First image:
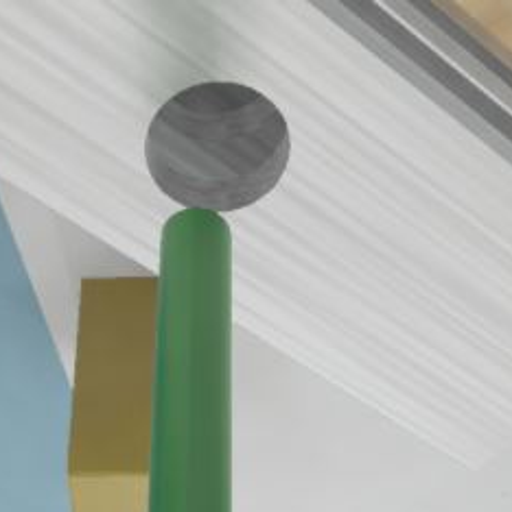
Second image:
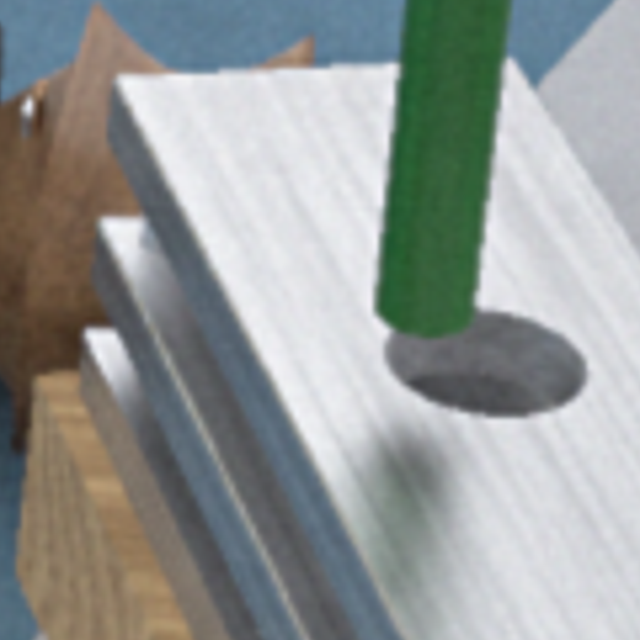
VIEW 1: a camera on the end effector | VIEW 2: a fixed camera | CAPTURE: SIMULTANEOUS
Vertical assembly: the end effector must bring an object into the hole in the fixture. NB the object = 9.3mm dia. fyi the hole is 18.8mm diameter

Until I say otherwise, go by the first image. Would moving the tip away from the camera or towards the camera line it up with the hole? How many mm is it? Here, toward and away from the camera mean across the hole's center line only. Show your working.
The first image: tip at x=196, y=237, hole at x=217, y=150
The second image: tip at x=424, y=310, hole at x=485, y=361
Let g be the gap along the axis, d the offset away from the first image's camera, and s the offset to the right in the first image
s ≈ -2.9 mm
In the first image it looks 10.5 mm out along the axis: 0.54 g + 0.84 d + 0.01 s = 10.5
In the second image it looks 3.8 mm out along the axis: 0.85 g - 0.46 d - 0.25 s = 3.8
Solving: g = 7.7 mm, d = 7.6 mm
Answer: towards, 7.6 mm
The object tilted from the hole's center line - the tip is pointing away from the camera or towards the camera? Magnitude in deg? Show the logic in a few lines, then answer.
Tip at x=196, y=237
30 mm back along its center line: x=192, y=402
If it were straight, that would be at x=196, y=396
The difference has a component of 6.0 px away from the camera
At about 6.35 px/mm, that's 6.0 / 6.35 = 0.9 mm
Its back end leans asin(0.9 / 30) = 2° that way, so its tip points towards the camera
Answer: towards, 2 deg
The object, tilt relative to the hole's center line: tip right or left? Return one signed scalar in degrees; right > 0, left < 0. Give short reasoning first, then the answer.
Tip at x=196, y=237
30 mm back along its center line: x=192, y=402
If it were straight, that would be at x=196, y=396
The difference has a component of 4.5 px left
At about 8.56 px/mm, that's 4.5 / 8.56 = 0.5 mm
Its back end leans asin(0.5 / 30) = 1° that way, so its tip points right
Answer: +1
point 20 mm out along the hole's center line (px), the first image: x=219, y=246
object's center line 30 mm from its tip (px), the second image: x=456, y=20
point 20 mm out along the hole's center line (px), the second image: x=515, y=174
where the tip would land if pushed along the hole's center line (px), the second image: x=413, y=381
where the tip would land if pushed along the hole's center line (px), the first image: x=195, y=201
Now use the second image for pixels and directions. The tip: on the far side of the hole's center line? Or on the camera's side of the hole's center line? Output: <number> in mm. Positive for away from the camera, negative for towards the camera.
-5.3
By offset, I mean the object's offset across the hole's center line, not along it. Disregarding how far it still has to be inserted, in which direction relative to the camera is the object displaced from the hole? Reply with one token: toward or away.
toward
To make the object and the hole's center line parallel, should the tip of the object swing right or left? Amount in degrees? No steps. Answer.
left, 2 deg
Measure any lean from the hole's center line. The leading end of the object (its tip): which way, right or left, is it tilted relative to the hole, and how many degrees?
Right, 2°
